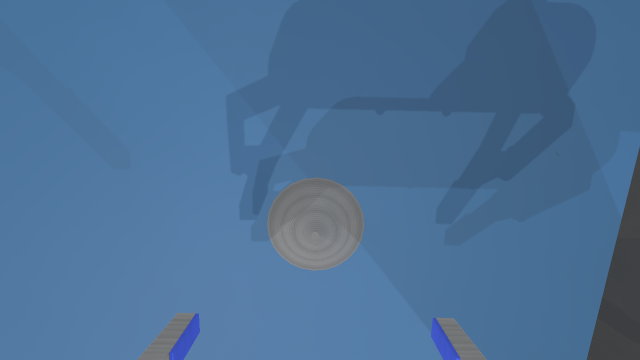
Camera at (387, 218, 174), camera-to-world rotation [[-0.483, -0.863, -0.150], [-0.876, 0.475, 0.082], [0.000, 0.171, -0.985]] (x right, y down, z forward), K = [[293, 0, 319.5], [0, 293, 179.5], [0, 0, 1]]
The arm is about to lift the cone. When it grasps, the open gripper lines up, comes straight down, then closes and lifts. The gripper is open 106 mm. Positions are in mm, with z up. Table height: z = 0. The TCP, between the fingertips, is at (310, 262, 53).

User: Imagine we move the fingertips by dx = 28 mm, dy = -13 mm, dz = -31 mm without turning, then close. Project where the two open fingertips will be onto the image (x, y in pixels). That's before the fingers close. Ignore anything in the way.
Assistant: (215, 234) and (410, 238)

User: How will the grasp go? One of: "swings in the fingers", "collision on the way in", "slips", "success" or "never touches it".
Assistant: never touches it
